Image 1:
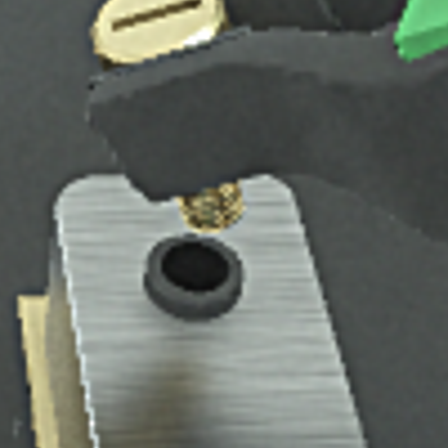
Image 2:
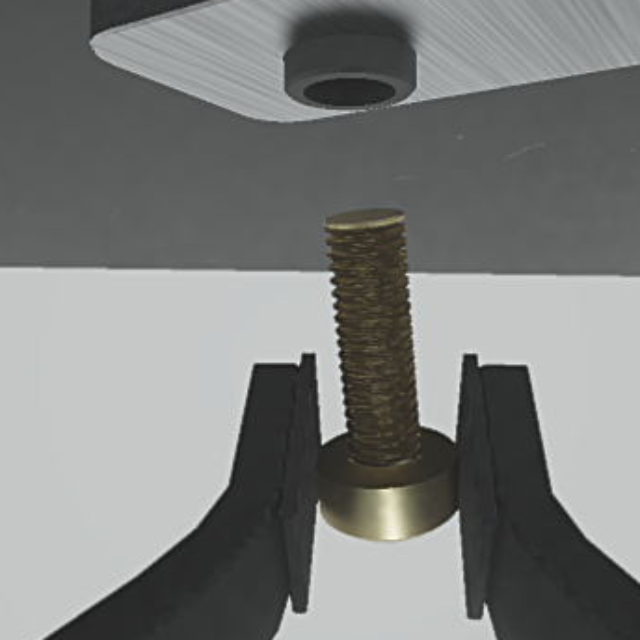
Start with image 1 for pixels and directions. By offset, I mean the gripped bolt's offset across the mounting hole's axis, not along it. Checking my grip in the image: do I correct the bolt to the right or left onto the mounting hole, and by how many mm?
Left, 1.1 mm
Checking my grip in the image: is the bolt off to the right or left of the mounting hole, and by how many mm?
Right, 1.1 mm
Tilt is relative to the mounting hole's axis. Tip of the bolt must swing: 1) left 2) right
1
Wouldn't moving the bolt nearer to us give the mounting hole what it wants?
No
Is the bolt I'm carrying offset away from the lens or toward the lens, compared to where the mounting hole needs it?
It's offset toward the lens.
